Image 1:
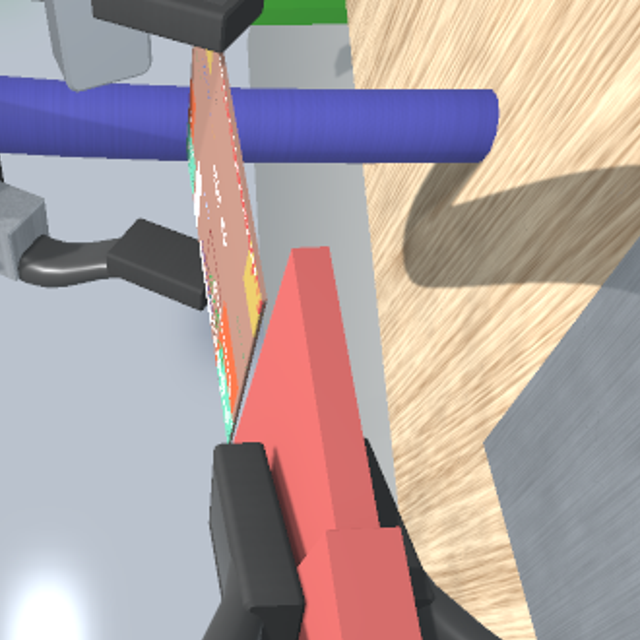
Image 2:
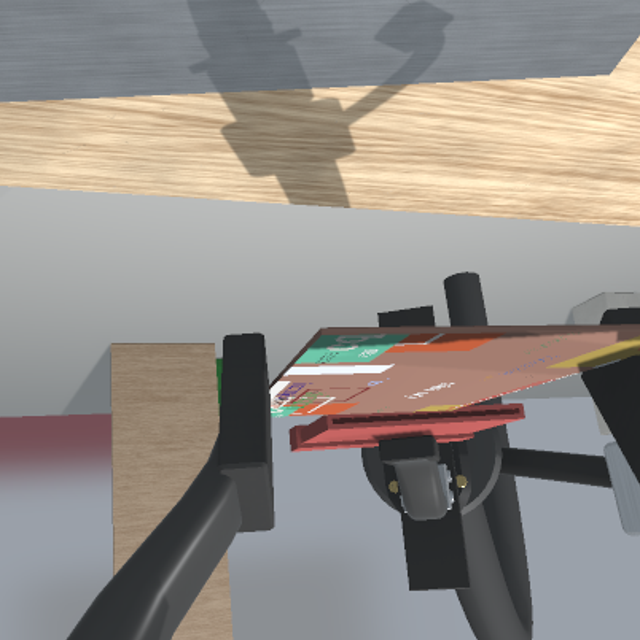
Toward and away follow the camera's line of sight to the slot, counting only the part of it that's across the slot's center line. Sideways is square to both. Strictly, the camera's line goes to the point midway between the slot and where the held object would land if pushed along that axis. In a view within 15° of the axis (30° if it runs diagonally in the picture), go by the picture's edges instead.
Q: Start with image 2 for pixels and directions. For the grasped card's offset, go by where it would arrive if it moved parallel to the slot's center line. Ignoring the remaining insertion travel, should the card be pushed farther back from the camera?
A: Yes.
